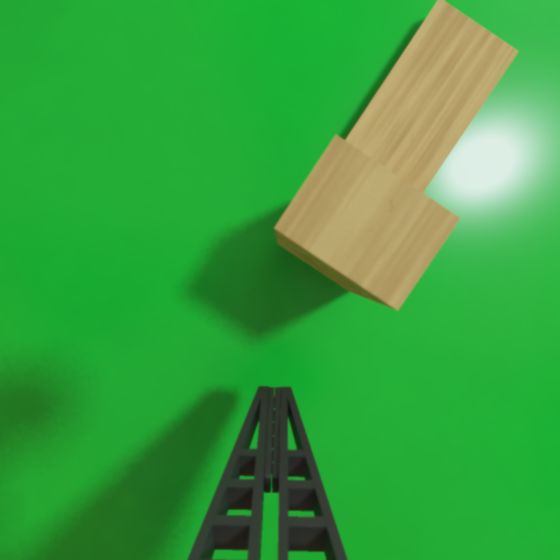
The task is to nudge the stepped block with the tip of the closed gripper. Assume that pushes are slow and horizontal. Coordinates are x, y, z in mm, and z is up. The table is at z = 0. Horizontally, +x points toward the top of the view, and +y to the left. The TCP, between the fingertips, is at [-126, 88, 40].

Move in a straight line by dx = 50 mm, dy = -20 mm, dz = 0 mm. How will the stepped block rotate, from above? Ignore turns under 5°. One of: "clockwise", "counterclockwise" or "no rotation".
no rotation

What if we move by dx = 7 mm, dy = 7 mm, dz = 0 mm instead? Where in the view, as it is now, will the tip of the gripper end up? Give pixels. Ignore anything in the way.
[255, 374]

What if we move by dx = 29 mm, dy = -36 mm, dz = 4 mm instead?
[377, 315]

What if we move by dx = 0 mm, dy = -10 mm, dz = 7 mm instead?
[302, 401]
